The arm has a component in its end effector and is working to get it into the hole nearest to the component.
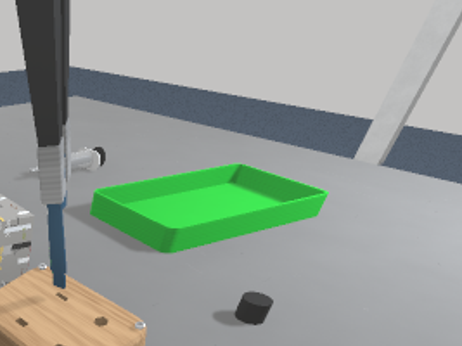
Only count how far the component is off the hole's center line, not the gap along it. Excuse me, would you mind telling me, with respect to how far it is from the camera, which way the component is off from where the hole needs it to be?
Too far from the camera
